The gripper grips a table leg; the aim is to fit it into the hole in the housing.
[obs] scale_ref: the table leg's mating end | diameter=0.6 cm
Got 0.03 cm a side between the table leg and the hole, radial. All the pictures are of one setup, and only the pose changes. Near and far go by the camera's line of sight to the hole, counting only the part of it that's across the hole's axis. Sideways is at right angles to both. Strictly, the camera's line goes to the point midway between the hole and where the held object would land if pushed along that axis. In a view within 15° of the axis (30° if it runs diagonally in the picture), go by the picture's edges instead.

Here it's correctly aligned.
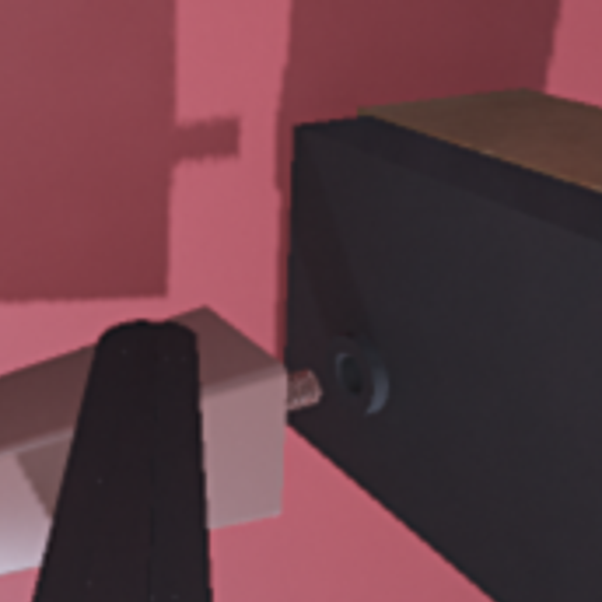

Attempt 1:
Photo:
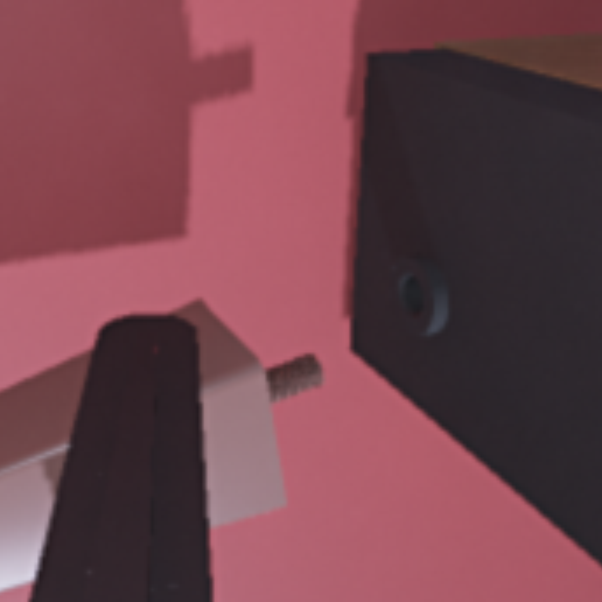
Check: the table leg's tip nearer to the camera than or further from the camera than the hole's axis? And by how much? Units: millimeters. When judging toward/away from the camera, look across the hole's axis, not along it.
1 mm nearer
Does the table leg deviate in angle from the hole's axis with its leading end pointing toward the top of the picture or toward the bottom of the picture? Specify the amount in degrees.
9° up

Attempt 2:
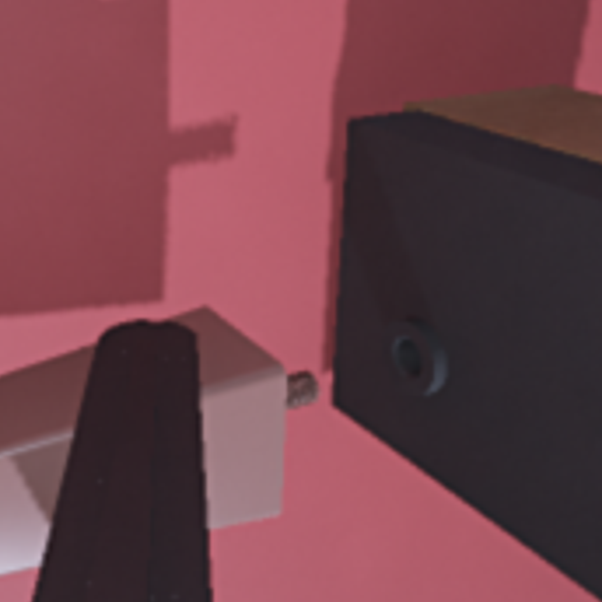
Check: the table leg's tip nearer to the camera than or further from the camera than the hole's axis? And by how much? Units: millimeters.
0 mm
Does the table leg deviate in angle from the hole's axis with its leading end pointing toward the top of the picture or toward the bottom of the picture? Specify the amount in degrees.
1° down

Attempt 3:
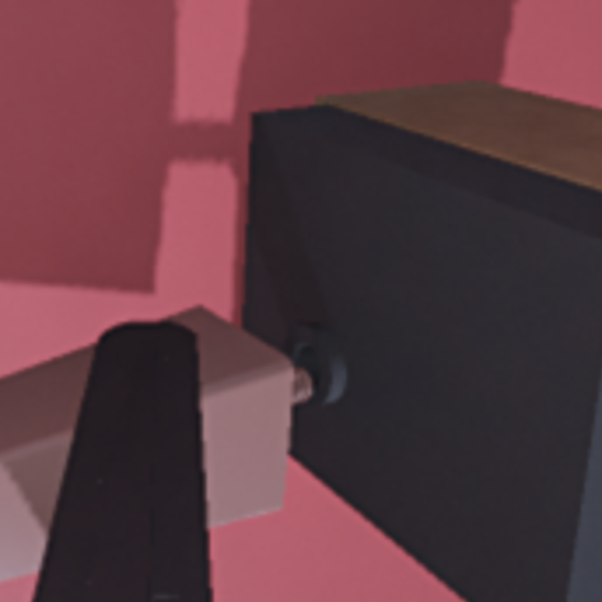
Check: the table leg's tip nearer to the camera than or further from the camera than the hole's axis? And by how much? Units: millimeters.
2 mm further
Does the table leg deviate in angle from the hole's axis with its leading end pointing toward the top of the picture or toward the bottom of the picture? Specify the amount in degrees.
1° up

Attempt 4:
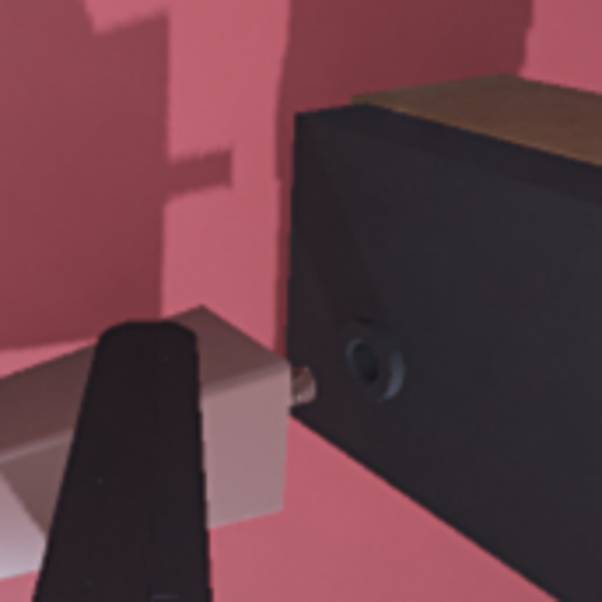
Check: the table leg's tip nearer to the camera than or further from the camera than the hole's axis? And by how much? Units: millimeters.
5 mm further
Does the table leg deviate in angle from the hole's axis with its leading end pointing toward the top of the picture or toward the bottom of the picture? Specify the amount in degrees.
2° down

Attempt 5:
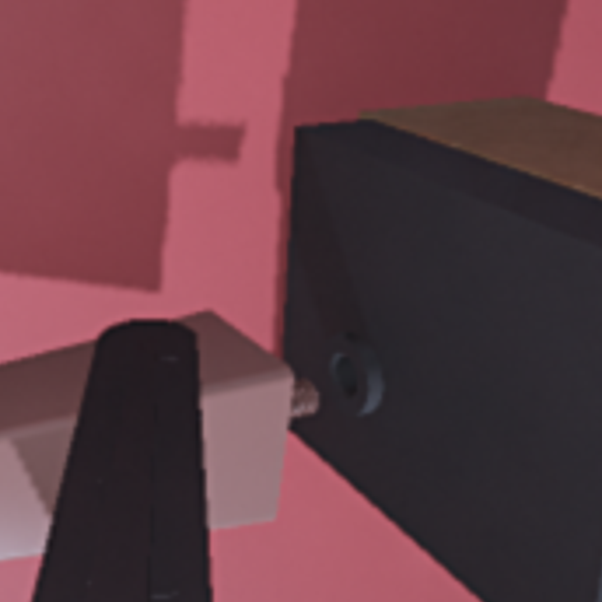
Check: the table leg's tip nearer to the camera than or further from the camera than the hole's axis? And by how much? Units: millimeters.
1 mm further
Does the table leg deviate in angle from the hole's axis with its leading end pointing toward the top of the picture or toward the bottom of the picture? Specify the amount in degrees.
2° down

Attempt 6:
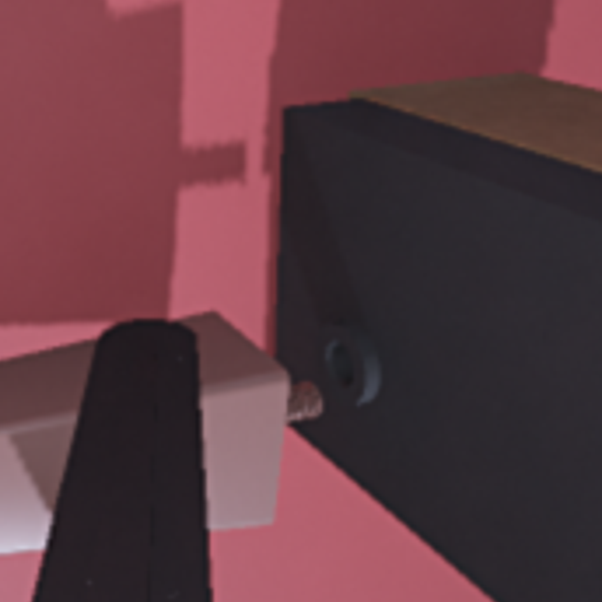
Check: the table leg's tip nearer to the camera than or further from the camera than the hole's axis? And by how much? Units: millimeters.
5 mm further
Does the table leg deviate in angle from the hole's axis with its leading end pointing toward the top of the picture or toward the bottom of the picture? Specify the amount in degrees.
5° down

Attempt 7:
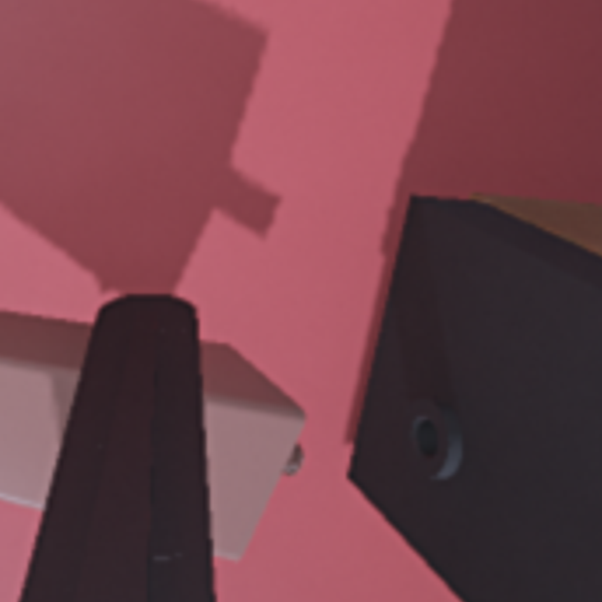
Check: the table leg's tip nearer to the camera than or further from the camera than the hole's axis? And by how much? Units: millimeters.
3 mm further
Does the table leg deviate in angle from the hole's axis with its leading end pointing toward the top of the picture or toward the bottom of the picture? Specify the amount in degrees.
10° down
